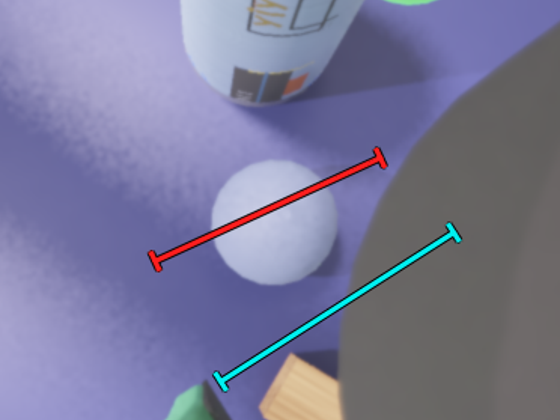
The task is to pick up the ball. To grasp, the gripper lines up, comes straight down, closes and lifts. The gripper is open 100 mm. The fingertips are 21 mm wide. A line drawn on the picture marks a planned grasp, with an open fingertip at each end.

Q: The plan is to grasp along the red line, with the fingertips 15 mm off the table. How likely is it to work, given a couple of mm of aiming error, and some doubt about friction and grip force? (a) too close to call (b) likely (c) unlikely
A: b
